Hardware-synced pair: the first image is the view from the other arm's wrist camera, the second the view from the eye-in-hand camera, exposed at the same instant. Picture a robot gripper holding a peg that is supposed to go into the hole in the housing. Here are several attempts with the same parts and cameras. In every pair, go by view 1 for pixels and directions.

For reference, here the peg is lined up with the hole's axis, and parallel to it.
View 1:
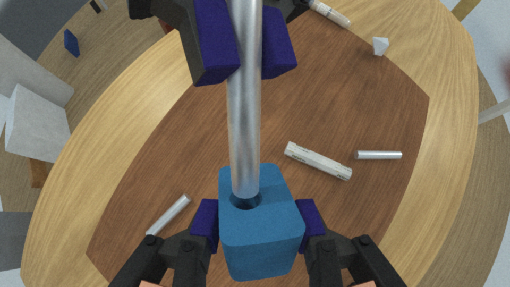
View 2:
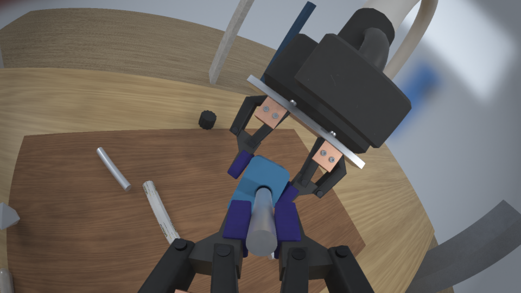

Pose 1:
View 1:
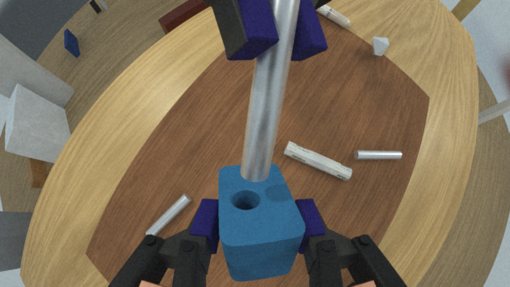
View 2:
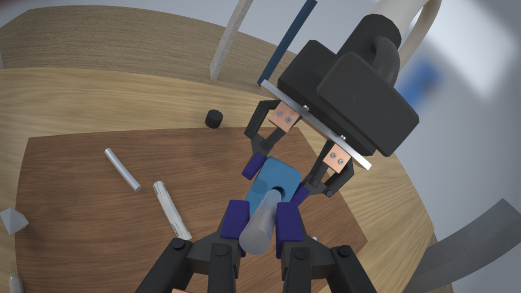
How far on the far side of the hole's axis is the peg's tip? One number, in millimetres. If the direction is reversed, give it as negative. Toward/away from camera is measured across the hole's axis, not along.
+0.7
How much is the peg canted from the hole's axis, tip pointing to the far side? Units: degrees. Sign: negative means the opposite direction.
-2
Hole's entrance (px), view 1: (245, 198)
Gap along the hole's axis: 11.8 mm

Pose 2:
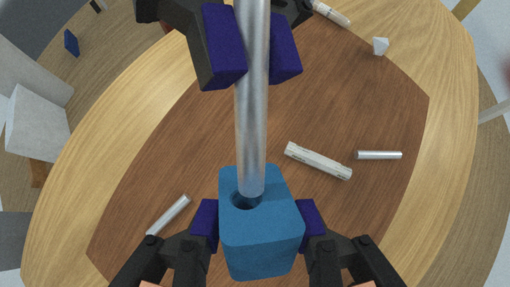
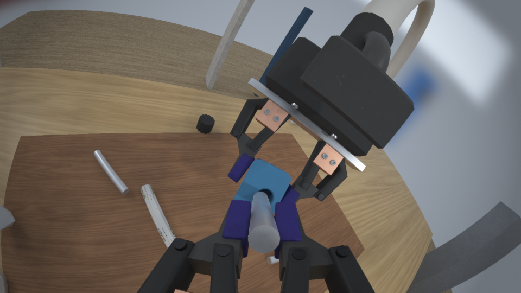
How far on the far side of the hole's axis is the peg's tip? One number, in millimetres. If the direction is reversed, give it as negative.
+2.1
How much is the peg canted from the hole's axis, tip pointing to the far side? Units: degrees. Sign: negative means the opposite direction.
+2
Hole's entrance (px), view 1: (245, 198)
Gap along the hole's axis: 3.2 mm

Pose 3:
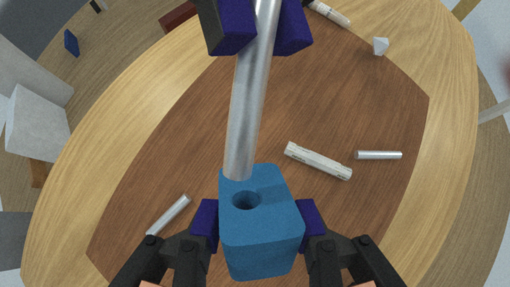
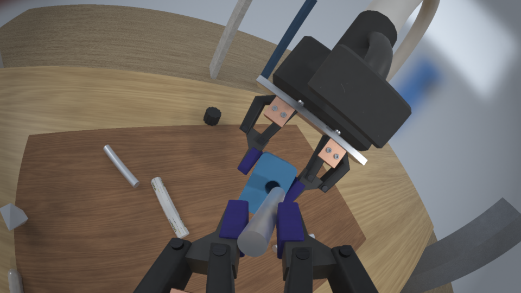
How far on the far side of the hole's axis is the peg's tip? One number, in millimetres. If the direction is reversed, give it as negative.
-0.8
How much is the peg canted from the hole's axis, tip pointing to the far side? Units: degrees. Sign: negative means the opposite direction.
-5
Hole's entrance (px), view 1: (245, 198)
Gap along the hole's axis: 13.4 mm
